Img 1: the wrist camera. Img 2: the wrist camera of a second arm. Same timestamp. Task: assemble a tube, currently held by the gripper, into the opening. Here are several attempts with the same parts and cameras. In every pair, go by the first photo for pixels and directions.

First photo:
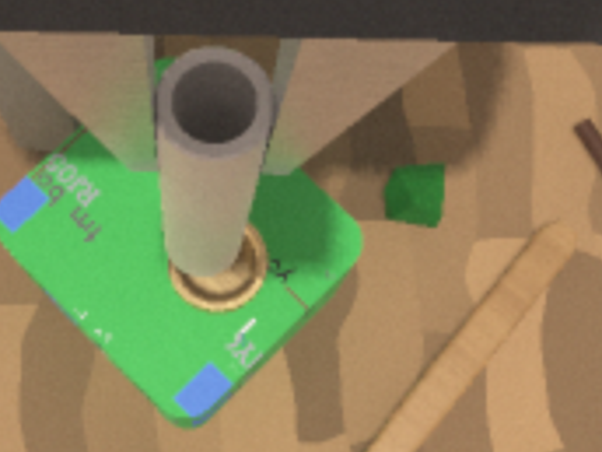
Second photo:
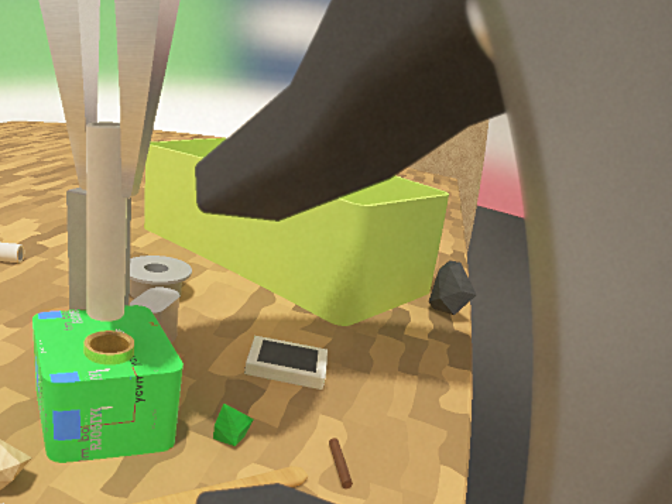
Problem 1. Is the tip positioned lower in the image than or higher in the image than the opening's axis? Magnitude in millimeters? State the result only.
higher, 1.4 mm
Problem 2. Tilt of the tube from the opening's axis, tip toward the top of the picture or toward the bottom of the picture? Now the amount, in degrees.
up, 1 degree

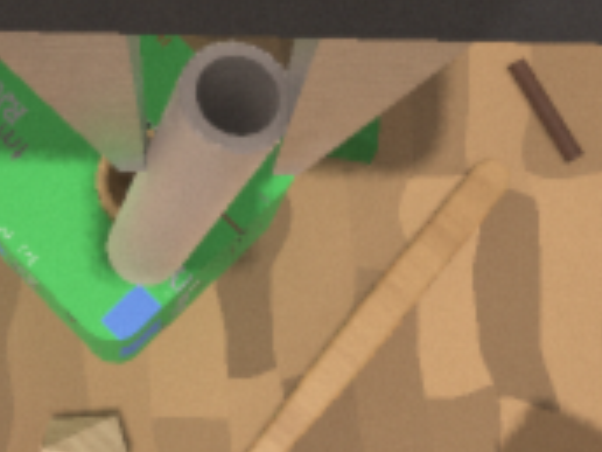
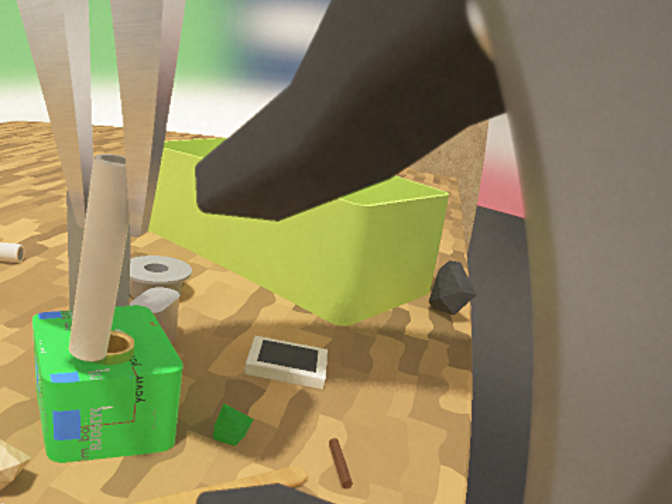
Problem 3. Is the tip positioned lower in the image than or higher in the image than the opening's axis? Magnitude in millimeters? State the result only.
lower, 14.0 mm
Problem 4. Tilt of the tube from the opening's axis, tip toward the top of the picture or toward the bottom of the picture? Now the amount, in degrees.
down, 2 degrees

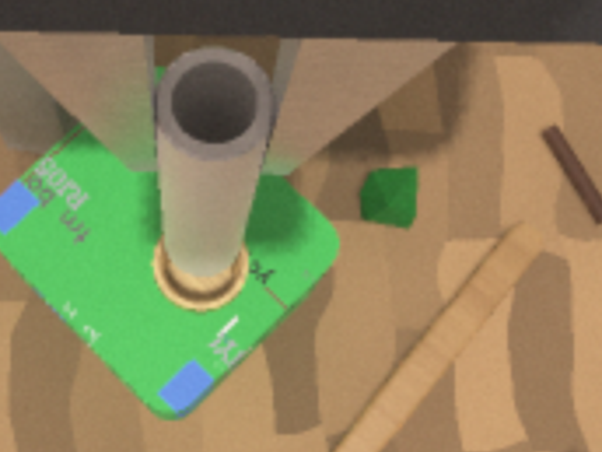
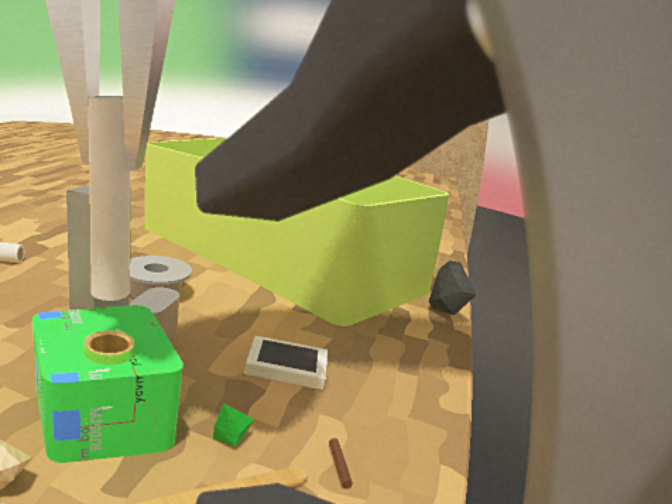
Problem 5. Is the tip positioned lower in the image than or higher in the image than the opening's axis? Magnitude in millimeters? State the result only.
0.0 mm
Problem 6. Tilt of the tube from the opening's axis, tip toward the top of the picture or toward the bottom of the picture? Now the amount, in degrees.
0 degrees

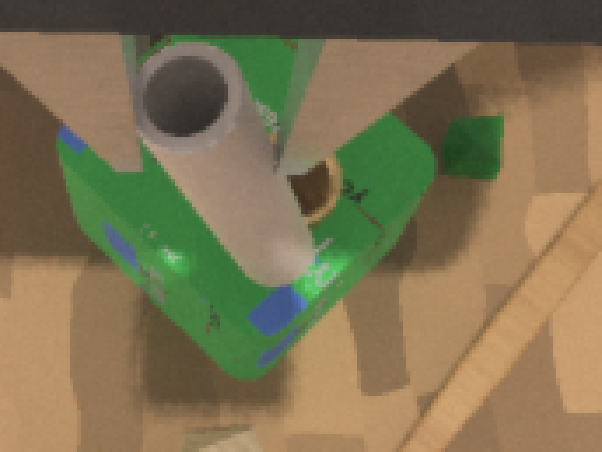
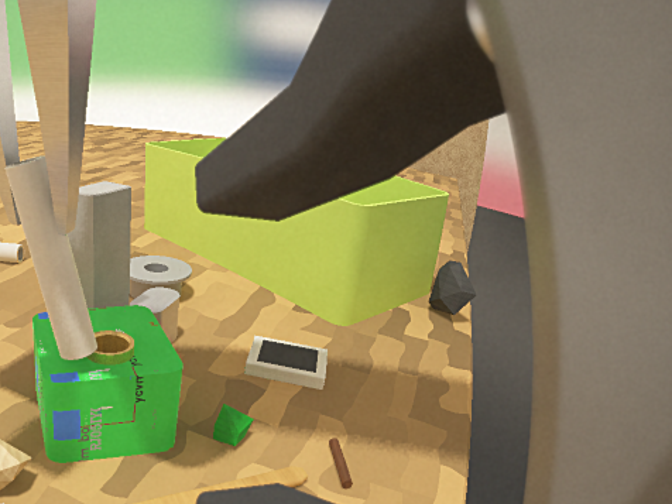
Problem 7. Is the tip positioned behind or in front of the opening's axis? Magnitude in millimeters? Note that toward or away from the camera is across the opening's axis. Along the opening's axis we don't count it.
in front, 15.6 mm
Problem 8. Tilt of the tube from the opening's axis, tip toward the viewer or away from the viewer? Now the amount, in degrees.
away, 8 degrees
